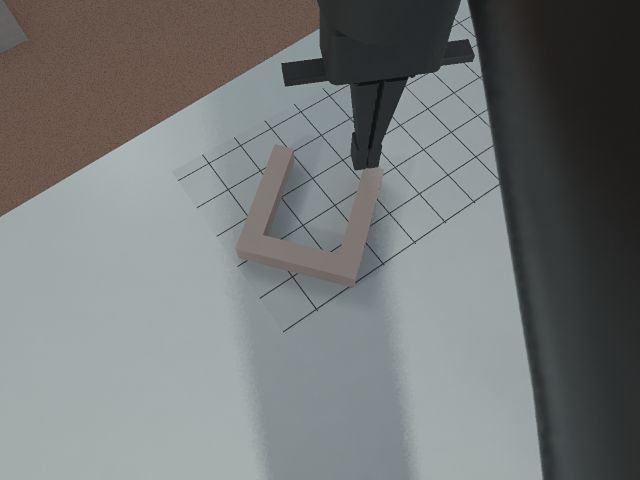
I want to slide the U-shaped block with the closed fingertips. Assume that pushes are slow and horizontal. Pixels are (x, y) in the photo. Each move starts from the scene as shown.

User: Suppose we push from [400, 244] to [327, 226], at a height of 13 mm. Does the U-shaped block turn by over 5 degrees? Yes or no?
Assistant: No

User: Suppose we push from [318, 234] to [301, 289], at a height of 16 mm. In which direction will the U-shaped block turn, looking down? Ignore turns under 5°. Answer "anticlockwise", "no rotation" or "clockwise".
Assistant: clockwise

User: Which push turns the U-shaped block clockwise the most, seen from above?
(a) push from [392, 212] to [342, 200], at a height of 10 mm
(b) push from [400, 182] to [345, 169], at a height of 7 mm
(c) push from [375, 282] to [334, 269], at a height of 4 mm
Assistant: (c)

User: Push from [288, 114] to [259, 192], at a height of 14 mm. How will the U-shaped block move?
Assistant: It slides, and turns counterclockwise by about 25° (seen from above).

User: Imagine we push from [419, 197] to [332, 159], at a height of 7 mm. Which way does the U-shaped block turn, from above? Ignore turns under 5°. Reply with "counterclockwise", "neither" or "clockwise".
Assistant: counterclockwise

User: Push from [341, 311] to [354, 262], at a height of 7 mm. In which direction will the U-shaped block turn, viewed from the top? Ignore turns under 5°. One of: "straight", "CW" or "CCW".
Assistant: CCW
